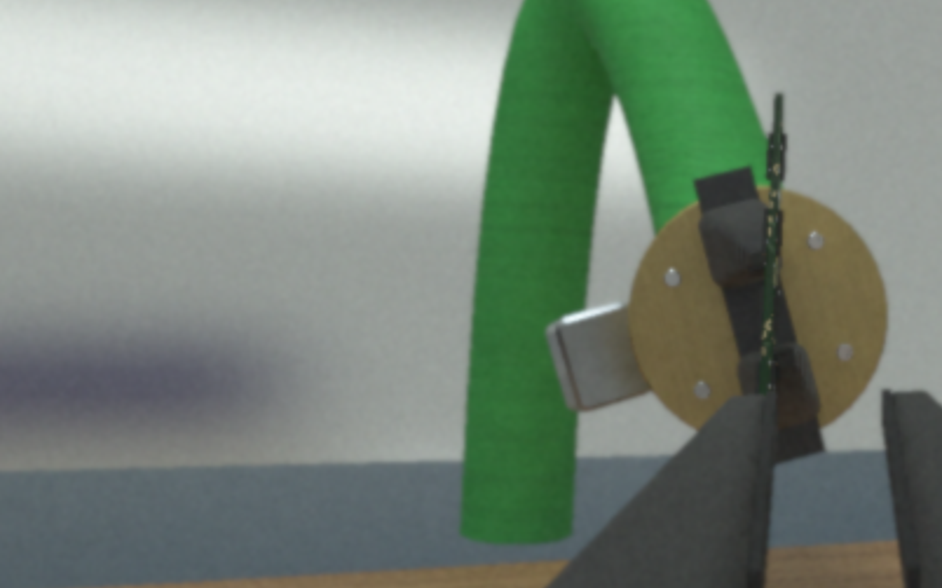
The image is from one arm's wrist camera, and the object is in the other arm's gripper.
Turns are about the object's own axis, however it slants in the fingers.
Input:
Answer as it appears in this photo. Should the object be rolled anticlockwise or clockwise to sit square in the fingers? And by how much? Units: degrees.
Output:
17.6° anticlockwise
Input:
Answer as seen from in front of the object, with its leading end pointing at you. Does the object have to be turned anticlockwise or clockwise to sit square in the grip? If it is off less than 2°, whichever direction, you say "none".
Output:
Anticlockwise
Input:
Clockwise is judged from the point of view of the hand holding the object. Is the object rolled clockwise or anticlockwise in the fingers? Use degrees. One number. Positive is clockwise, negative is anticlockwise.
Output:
-17.6
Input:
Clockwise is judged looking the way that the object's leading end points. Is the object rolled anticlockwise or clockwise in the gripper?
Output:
Anticlockwise
